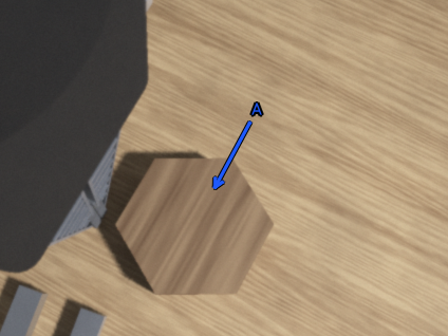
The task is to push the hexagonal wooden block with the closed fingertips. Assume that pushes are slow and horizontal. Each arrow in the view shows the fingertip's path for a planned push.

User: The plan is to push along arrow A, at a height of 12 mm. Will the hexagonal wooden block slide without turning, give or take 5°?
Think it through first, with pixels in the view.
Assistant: The push goes from [249, 122] to [214, 187].
In the view, it goes mostly down.
The center of mass is at [192, 228].
The push's line passes through the center of mass.
Pushing down, through the center of mass, slides it with almost no turn.
Answer: Yes
